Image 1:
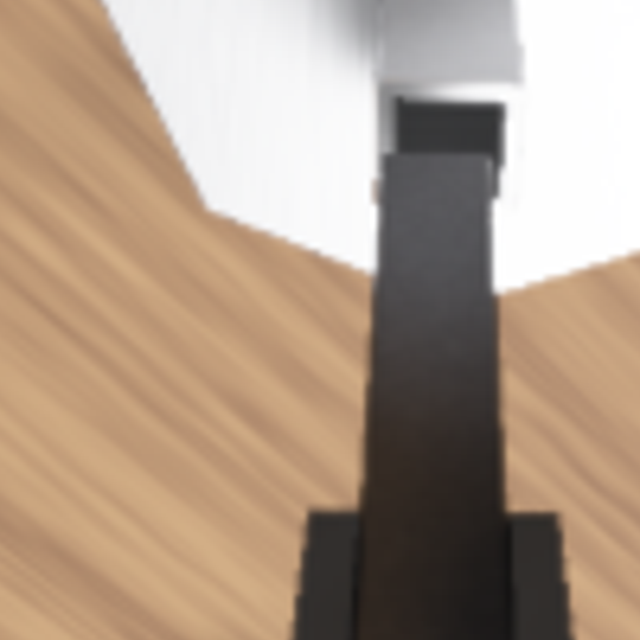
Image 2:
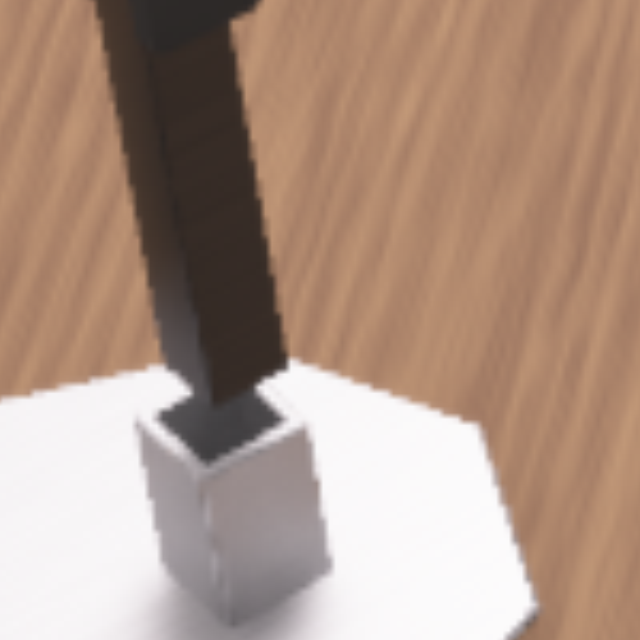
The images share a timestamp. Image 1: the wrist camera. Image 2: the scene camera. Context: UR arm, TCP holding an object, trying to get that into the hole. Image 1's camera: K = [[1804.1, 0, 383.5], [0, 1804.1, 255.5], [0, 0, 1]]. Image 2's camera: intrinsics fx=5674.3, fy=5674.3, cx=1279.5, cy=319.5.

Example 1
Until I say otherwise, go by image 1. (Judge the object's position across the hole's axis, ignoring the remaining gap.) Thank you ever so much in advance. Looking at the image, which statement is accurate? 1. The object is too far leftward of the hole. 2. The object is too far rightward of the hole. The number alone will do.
1
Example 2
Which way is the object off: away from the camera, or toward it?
away
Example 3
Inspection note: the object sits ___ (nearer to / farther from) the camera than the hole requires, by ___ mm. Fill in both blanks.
Farther from, 1.1 mm
